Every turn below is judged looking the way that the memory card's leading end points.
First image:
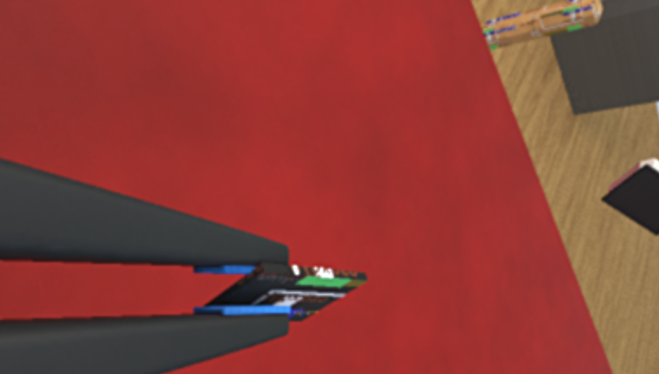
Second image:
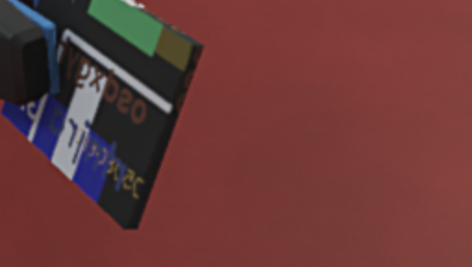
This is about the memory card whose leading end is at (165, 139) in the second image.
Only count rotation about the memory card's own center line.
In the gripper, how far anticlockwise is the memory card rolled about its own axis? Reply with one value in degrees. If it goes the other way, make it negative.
25.3
